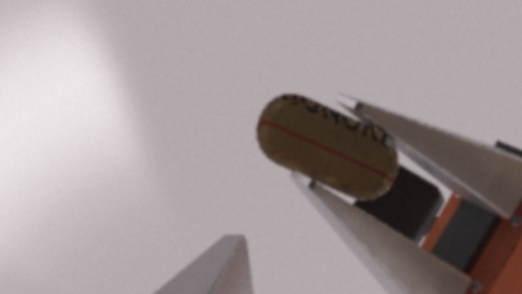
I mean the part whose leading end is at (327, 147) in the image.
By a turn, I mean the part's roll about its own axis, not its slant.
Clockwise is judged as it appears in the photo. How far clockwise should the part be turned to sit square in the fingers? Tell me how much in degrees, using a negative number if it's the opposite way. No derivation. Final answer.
7
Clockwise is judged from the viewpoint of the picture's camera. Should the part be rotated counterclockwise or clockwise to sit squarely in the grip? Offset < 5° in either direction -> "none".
Clockwise
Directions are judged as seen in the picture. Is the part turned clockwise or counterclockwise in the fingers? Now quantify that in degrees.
Counterclockwise, 7°
